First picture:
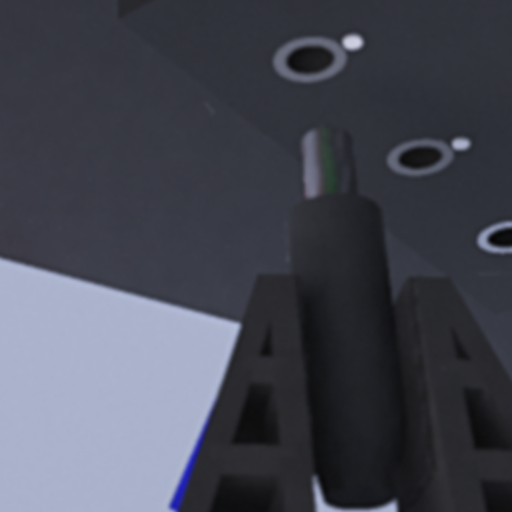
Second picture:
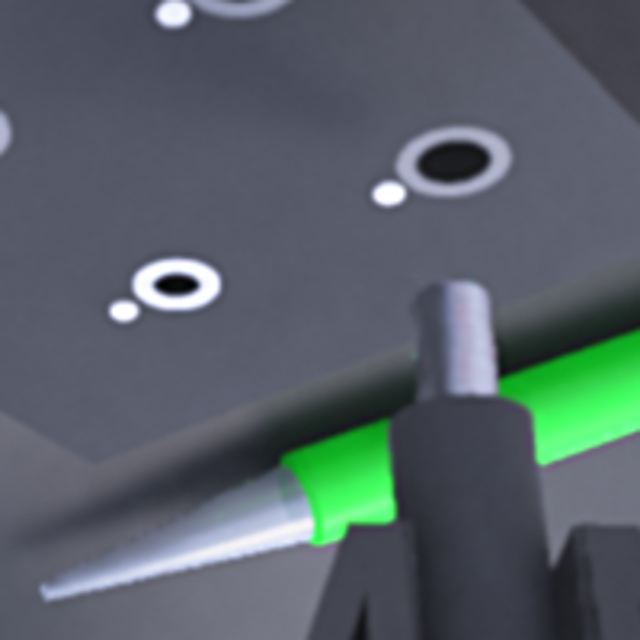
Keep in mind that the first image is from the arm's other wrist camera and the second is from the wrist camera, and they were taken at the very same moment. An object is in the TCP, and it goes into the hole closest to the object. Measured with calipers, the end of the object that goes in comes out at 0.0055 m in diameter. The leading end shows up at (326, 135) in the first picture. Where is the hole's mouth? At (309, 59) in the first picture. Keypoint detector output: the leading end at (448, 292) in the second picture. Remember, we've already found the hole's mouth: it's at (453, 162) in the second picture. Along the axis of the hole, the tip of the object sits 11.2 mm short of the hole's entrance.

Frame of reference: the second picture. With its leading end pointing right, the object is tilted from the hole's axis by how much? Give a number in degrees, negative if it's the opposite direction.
0
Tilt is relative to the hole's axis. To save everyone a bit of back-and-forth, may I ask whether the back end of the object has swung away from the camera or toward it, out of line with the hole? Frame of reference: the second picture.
Away
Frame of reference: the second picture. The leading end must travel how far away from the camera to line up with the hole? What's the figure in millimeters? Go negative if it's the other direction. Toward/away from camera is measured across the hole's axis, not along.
-1
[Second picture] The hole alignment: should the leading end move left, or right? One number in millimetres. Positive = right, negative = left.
1
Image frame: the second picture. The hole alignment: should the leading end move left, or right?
Right
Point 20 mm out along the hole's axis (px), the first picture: (322, 206)
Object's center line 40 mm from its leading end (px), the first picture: (357, 480)
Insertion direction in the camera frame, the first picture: [0.03, -0.85, 0.53]
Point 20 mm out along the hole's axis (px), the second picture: (474, 393)
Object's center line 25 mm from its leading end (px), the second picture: (477, 616)
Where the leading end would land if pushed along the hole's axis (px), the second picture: (438, 167)
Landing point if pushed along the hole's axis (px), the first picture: (319, 56)
